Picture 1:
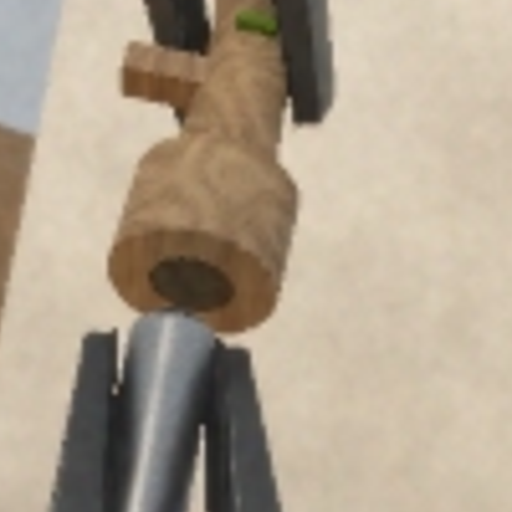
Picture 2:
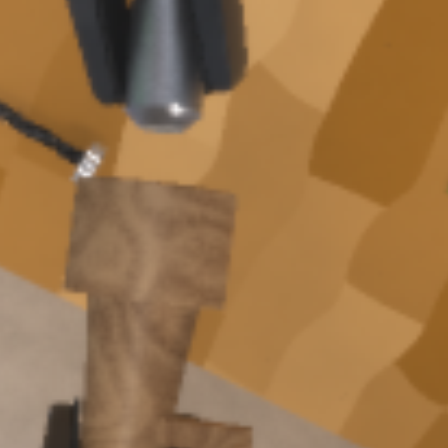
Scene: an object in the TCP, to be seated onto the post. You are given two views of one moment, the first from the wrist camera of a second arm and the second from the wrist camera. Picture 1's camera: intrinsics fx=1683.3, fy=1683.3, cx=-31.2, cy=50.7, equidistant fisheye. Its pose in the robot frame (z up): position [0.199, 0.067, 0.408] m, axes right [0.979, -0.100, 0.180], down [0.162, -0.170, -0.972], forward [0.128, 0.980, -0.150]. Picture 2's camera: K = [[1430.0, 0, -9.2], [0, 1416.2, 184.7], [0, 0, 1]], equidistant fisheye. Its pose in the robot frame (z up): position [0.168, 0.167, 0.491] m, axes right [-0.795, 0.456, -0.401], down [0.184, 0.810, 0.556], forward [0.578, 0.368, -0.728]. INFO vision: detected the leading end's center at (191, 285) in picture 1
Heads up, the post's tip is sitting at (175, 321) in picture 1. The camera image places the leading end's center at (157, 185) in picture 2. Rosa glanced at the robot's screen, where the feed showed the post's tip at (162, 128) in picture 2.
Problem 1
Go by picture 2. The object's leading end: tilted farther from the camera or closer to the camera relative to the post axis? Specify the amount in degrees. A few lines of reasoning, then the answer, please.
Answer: If it were straight, the object would be seen about 81° from end-on
It's seen about 87° from end-on
Its back end leans 87 - 81 = 6° farther from the camera, so its leading end points closer to the camera
Answer: closer, 6 degrees
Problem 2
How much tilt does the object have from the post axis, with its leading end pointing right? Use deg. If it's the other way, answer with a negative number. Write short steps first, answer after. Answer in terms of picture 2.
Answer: Leading end at (157, 185)
30 mm back along its center line: (126, 433)
If it were straight, that would be at (138, 436)
The difference has a component of 12.2 px left
At about 8.45 px/mm, that's 12.2 / 8.45 = 1.4 mm
Its back end leans asin(1.4 / 30) = 3° that way, so its leading end points right
Answer: 3
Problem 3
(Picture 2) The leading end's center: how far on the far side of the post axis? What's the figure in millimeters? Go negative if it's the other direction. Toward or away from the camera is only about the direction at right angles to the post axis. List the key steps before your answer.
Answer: Picture 2: leading end at (157, 185), post at (162, 128)
Picture 1: leading end at (191, 285), post at (175, 321)
Let g be the gap along the axis, d the offset away from picture 2's camera, and s the offset to the right in picture 2
s ≈ -0.1 mm
In picture 2 it looks 6.9 mm out along the axis: 0.98 g + 0.19 d = 6.9
In picture 1 it looks 4.2 mm out along the axis: 0.86 g - 0.48 d - 0.16 s = 4.2
Solving: g = 6.5 mm, d = 2.9 mm
Answer: 2.9
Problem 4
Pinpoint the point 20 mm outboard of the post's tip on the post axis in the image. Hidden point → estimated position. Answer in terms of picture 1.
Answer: (202, 169)
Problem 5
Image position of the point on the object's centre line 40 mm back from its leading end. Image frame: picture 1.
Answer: (258, 33)
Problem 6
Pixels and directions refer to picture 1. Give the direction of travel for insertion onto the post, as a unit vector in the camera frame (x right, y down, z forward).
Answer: [-0.22, 0.76, -0.61]
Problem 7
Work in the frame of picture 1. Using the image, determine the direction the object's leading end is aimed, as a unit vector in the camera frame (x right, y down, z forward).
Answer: [-0.29, 0.69, -0.66]
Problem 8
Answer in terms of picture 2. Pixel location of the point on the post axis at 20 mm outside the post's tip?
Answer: (150, 296)
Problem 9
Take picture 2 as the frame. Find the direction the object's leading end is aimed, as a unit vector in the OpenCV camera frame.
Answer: [0.12, -0.99, 0.04]
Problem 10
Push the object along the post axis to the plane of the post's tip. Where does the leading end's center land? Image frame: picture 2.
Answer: (161, 133)
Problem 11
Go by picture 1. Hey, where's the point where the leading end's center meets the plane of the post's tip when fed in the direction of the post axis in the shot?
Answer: (182, 335)
